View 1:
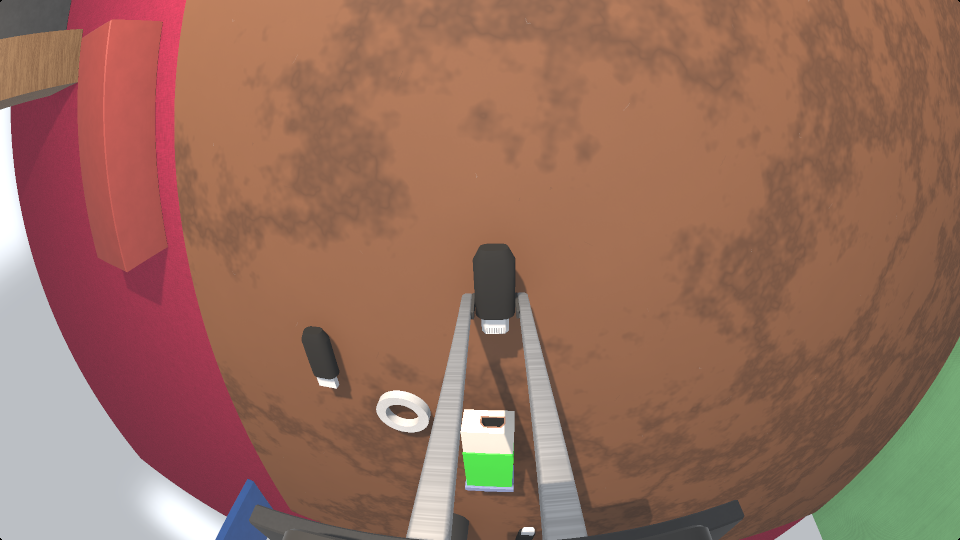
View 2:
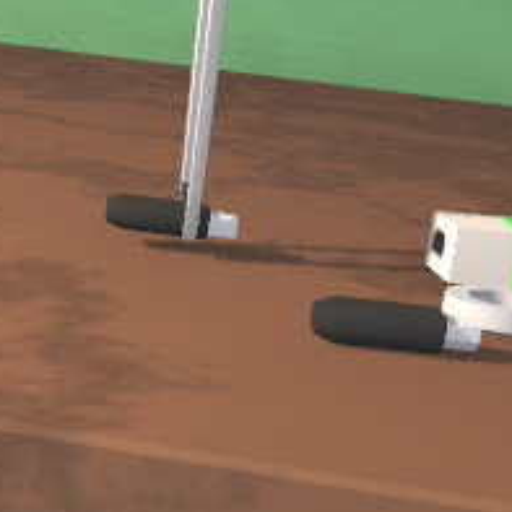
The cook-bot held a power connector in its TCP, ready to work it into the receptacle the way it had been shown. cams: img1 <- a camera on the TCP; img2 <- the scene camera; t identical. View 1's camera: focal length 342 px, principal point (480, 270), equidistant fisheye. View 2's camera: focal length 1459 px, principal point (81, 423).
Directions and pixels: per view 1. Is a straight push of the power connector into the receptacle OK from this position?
No. Turn the power connector 3° clockwise, as seen from its back end. Move the power connector 2.5 mm left and 1.7 mm to the near side. Then slide it straight in.

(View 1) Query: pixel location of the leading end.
(495, 329)

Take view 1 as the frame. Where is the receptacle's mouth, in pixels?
(492, 422)

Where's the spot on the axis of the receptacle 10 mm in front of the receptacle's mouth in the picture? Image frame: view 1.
(492, 412)

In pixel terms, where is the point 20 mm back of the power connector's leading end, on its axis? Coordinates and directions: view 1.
(494, 296)

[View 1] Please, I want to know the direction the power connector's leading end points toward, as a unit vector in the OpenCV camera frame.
[0.04, 0.88, 0.46]

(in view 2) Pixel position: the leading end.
(234, 225)

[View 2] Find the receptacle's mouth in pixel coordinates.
(438, 242)

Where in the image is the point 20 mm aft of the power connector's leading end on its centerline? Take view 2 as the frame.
(179, 218)

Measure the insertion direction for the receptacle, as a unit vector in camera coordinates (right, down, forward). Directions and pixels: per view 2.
[0.99, 0.09, 0.05]

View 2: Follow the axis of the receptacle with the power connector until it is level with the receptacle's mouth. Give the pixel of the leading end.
(436, 246)

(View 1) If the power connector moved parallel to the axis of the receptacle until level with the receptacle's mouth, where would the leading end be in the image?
(496, 420)
